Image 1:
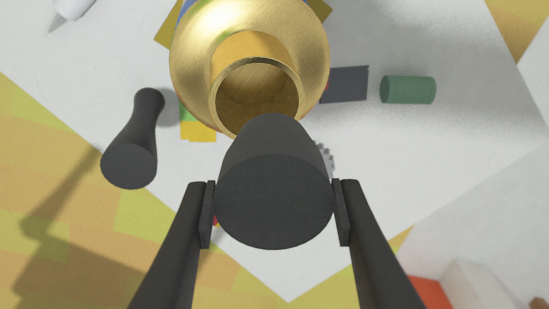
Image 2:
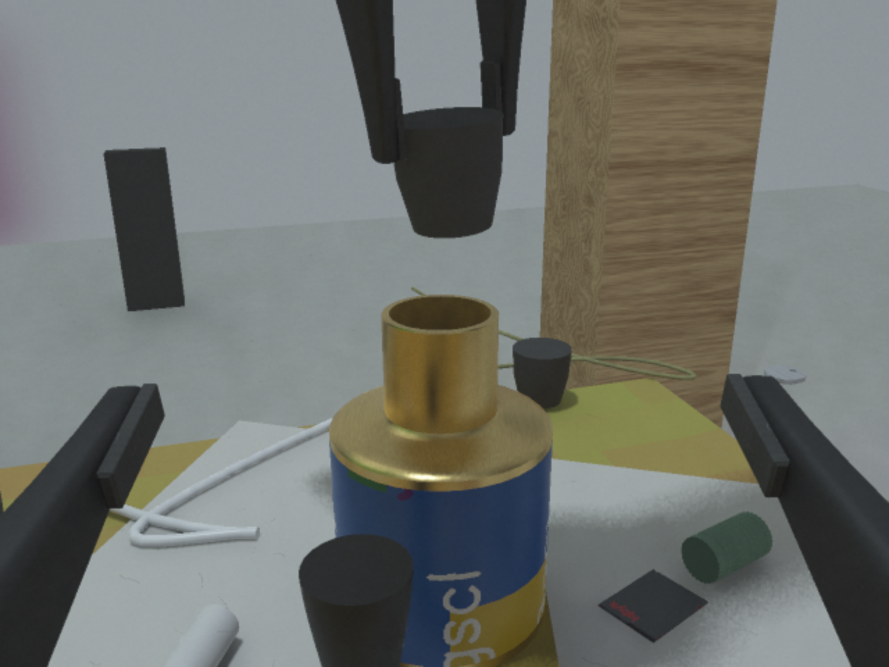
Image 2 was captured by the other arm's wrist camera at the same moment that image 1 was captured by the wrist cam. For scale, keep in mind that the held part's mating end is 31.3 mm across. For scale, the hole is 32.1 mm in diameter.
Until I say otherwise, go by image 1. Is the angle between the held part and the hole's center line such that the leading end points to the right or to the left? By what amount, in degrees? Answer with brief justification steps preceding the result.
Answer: Leading end at (272, 145)
30 mm back along its center line: (273, 200)
If it were straight, that would be at (284, 199)
The difference has a component of 10.5 px to the left
At about 3.63 px/mm, that's 10.5 / 3.63 = 2.9 mm
Its rear end leans asin(2.9 / 30) = 6° that way, so its leading end points to the right
=> right, 6°
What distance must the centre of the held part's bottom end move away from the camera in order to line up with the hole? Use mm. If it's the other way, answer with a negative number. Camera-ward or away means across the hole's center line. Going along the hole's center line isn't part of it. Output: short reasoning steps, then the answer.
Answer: Image 1: leading end at (272, 145), hole at (257, 103)
Image 2: leading end at (452, 225), hole at (440, 312)
Let g be the gap along the axis, d the offset away from image 1's camera, and s the offset to the right in image 1
s ≈ 2.6 mm
In image 1 it looks 14.5 mm out along the axis: 0.42 g + 0.91 d - 0.02 s = 14.5
In image 2 it looks 26.0 mm out along the axis: 0.94 g - 0.23 d + 0.24 s = 26.0
Solving: g = 27.8 mm, d = 3.2 mm
=> -3.2
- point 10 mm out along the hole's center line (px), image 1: (259, 114)
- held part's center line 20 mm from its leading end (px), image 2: (447, 159)
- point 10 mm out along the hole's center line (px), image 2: (439, 281)
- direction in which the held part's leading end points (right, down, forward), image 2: [0.07, 0.91, 0.42]
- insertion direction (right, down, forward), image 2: [0.01, 0.93, 0.36]
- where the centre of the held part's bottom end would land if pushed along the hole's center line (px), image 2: (452, 312)
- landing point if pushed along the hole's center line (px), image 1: (265, 109)
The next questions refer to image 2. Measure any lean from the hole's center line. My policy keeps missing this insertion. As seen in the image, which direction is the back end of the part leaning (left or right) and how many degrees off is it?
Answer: Left, 4 degrees
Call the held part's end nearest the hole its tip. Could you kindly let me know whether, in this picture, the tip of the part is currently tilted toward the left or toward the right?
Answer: The tip is tilted toward the right.
